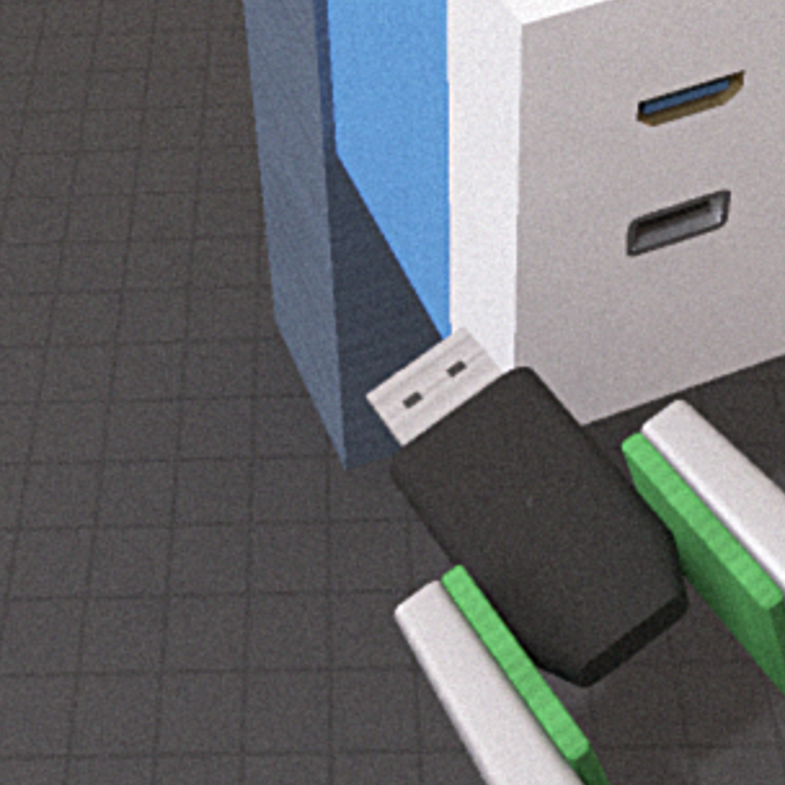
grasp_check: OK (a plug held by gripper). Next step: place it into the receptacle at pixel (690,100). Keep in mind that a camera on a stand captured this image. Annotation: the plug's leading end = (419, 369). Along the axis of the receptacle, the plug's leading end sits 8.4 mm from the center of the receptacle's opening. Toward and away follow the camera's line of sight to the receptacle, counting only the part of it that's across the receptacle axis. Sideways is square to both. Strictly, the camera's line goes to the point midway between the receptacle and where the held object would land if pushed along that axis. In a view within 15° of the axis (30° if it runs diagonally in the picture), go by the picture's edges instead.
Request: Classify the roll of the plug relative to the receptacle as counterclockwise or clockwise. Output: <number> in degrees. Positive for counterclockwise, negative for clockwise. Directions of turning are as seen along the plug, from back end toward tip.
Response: +16
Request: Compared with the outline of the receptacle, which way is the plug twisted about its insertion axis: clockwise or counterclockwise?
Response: It's twisted counterclockwise.
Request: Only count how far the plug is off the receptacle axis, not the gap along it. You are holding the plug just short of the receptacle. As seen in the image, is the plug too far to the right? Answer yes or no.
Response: No
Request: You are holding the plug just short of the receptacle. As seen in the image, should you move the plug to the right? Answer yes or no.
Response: Yes
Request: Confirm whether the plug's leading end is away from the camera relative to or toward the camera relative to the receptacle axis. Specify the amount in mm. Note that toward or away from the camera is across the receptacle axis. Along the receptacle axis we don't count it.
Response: 2.4 mm away
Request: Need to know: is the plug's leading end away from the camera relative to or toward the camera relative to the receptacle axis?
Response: Away
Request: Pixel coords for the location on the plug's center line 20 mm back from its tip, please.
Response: (518, 494)
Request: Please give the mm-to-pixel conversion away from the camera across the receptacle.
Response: 5.4
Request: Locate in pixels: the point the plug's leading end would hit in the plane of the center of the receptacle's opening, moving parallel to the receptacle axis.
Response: (391, 318)
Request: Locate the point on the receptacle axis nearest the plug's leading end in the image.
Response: (728, 145)
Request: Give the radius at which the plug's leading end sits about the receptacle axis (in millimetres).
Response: 44.2
